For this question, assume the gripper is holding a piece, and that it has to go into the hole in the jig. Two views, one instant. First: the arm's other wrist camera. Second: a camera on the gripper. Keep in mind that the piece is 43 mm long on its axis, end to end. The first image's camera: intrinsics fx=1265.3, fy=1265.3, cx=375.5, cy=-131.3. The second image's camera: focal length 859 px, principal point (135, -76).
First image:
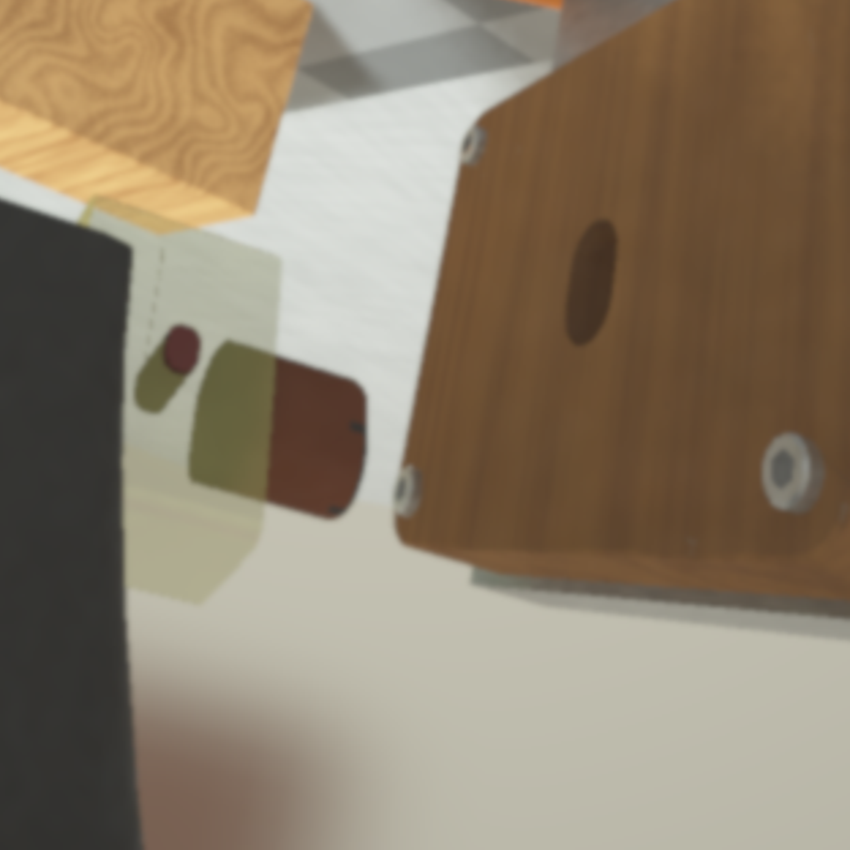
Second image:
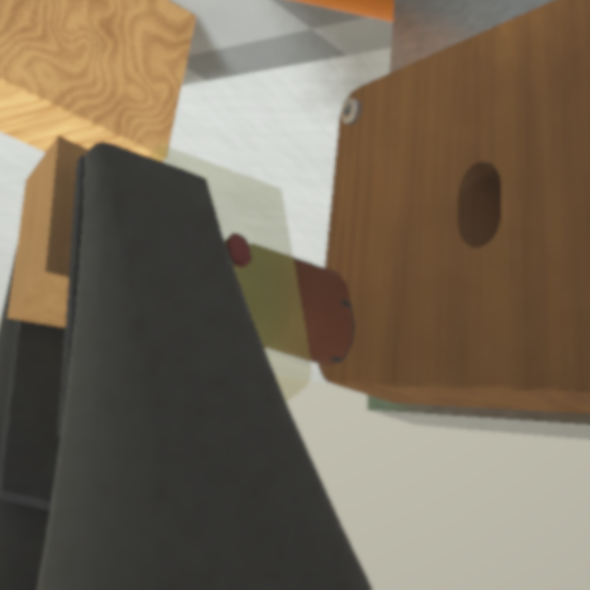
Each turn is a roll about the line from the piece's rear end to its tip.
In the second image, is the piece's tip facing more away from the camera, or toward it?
away
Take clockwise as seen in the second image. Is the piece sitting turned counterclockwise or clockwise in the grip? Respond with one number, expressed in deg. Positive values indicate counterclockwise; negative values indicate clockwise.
0
